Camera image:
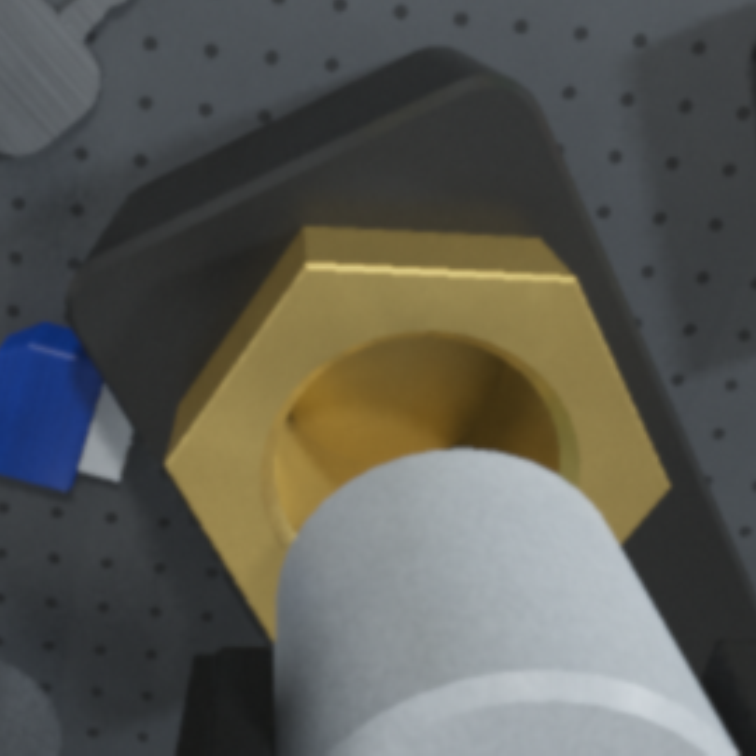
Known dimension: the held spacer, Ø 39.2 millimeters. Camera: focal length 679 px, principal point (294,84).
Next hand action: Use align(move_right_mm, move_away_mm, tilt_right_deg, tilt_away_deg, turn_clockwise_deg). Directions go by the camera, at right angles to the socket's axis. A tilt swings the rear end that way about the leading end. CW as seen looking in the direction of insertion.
align(0.3, 0.1, 0, 0, 0)
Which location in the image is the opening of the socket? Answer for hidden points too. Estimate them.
(420,477)
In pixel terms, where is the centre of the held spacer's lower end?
(450,604)
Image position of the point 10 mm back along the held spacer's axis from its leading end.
(475,700)
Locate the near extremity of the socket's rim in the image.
(387,349)
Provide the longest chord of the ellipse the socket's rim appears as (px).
292 px
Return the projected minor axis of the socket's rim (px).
253 px
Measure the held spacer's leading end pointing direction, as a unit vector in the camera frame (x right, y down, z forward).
[-0.02, -0.18, 0.98]
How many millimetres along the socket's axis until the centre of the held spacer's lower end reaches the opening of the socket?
18.8 mm
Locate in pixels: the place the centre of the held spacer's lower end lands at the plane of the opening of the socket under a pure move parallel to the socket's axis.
(418,478)
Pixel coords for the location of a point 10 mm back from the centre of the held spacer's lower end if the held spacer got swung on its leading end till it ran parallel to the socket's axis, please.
(474,700)
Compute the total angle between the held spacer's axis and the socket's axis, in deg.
0 degrees
